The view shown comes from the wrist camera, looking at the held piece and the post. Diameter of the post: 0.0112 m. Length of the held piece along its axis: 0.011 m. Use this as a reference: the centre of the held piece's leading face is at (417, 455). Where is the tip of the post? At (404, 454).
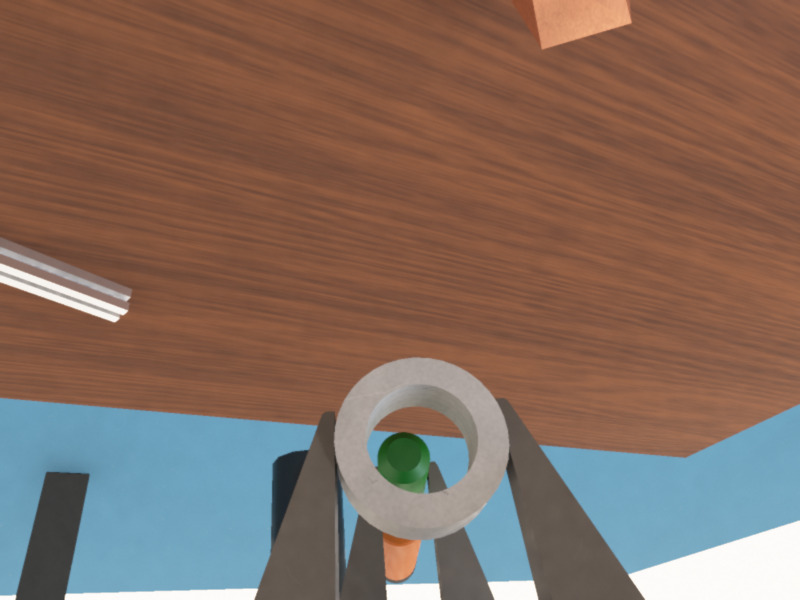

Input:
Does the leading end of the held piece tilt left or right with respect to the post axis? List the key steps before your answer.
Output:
Leading end at (417, 455)
10 mm back along its center line: (421, 437)
If it were straight, that would be at (419, 436)
The difference has a component of 2.2 px right
At about 5.83 px/mm, that's 2.2 / 5.83 = 0.4 mm
Its back end leans asin(0.4 / 10) = 2° that way, so its leading end points left
Final answer: Left
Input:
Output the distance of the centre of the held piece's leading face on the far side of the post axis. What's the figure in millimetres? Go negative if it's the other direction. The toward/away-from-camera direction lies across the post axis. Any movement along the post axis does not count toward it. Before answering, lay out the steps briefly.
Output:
Leading end at (417, 455), post at (404, 454)
Gap along the axis ≈ 13.3 mm
Pushed straight on, it lands at (414, 475)
Its miss has a component of 20.0 px towards the camera
Scale that way ≈ 4.79 px/mm
Offset = 20.0 / 4.79 = 4.2 mm
Final answer: -4.2
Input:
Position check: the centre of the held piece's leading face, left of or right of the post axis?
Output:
Right
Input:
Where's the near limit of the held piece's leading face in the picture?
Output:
(409, 539)
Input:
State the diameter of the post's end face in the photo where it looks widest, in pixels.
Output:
34
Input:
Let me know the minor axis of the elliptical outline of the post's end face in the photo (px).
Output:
34
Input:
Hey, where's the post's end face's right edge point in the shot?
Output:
(421, 456)
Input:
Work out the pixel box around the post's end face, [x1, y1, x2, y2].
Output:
[386, 437, 421, 471]
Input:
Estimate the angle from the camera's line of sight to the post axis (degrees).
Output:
18
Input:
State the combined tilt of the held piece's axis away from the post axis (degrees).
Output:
2
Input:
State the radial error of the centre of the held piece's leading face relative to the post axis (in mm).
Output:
4.9
